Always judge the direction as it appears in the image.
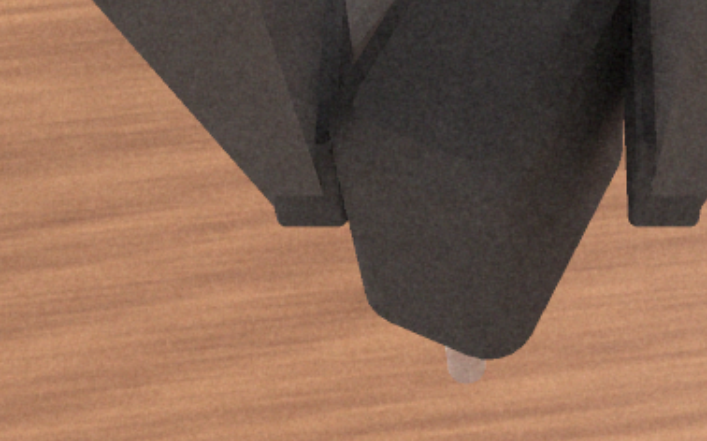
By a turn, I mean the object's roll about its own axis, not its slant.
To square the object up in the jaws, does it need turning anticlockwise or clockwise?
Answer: Anticlockwise
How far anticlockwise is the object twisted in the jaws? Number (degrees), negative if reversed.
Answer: -25
